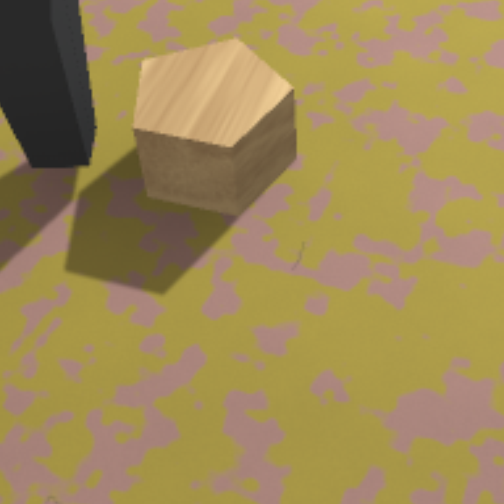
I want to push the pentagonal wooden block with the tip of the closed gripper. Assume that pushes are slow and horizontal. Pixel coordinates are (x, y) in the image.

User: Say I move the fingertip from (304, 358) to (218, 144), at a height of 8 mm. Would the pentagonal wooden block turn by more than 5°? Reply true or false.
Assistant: false

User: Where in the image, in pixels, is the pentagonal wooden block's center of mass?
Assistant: (212, 126)
